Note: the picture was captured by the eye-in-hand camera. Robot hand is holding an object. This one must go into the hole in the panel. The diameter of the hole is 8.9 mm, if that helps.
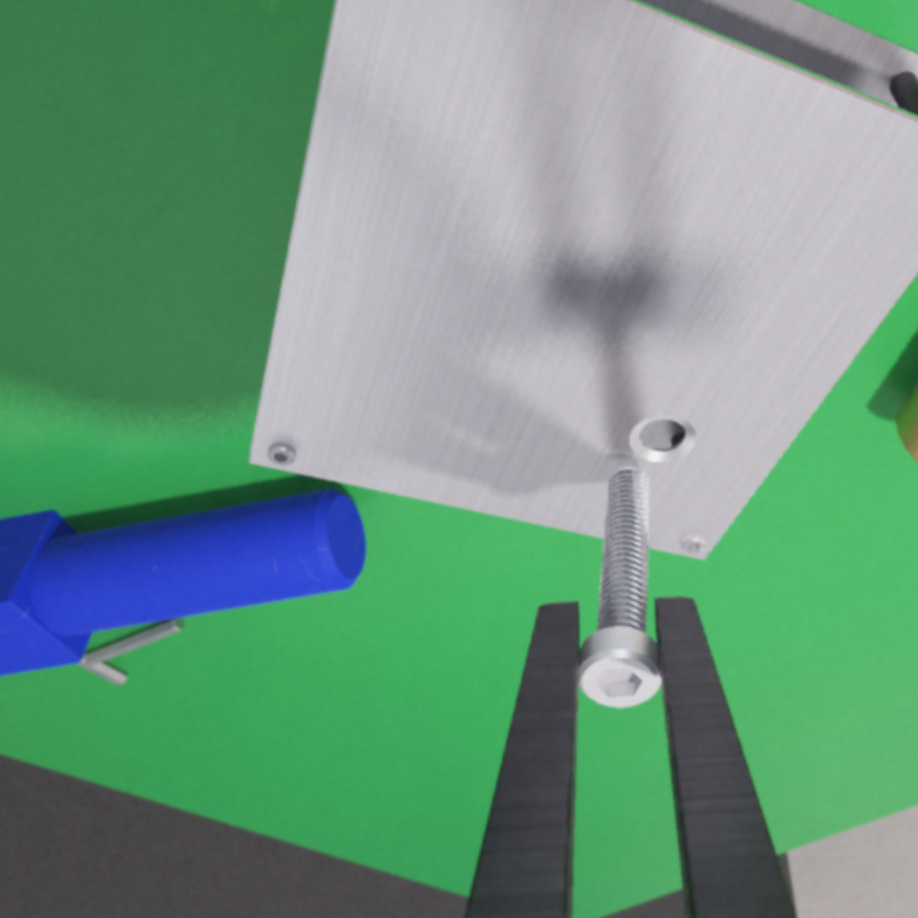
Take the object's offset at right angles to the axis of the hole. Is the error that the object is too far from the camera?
Yes
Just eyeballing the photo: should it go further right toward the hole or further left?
It should go further right.
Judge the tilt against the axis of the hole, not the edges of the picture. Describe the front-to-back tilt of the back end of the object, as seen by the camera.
Leaning toward the camera
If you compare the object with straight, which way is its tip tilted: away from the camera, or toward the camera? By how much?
Away from the camera, 11 degrees
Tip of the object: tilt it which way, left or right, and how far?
3° to the left
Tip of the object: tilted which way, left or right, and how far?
3° to the right
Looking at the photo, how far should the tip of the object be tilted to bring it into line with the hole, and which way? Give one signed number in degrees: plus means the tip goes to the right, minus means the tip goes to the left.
-3°
